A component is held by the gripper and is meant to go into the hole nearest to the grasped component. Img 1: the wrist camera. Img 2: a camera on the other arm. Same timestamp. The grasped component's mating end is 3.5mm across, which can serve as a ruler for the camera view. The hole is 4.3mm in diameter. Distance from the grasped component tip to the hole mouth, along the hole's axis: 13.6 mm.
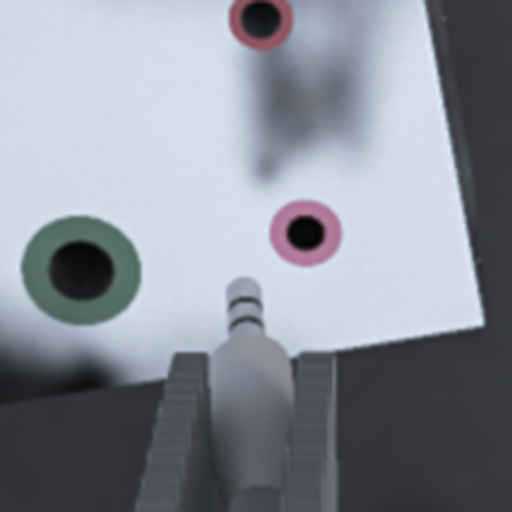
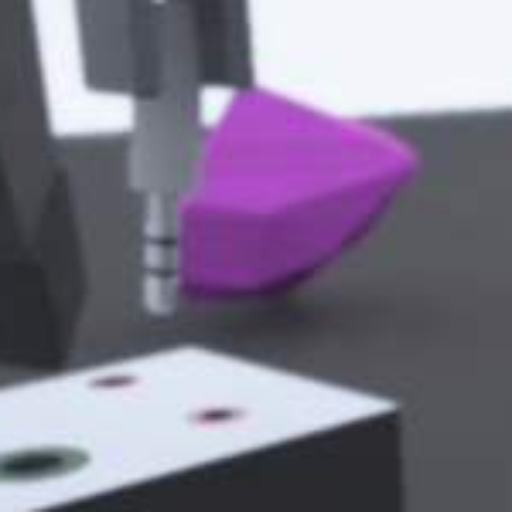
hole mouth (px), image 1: (305, 233)
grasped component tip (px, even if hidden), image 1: (243, 289)
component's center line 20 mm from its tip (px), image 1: (252, 408)
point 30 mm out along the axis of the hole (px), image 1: (287, 382)
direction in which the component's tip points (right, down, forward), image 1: [-0.14, -0.31, 0.94]
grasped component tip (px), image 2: (160, 310)
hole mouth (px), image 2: (216, 415)
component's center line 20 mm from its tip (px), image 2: (166, 134)
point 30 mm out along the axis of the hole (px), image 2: (192, 162)
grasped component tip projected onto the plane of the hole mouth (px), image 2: (172, 422)
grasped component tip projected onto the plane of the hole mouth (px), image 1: (254, 227)
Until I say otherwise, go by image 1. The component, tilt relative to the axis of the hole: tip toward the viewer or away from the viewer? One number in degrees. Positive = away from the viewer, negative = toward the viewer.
-2
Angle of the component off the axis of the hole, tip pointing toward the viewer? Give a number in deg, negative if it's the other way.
2
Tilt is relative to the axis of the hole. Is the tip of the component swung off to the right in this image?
No.
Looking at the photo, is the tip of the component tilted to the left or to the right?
To the left.
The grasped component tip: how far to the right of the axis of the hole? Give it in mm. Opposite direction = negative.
-5.4
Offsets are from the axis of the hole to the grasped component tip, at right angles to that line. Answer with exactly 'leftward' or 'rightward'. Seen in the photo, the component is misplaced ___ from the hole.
leftward
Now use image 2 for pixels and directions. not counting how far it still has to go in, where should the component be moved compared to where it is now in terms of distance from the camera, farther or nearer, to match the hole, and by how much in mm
farther, 1.3 mm
